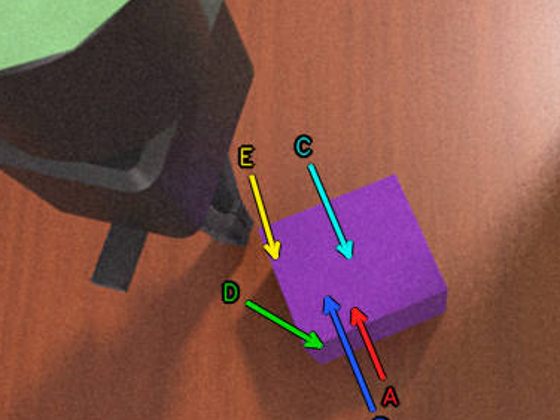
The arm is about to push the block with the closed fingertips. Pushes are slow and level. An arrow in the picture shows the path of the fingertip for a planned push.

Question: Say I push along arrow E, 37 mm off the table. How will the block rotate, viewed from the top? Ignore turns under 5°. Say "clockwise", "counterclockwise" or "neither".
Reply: counterclockwise
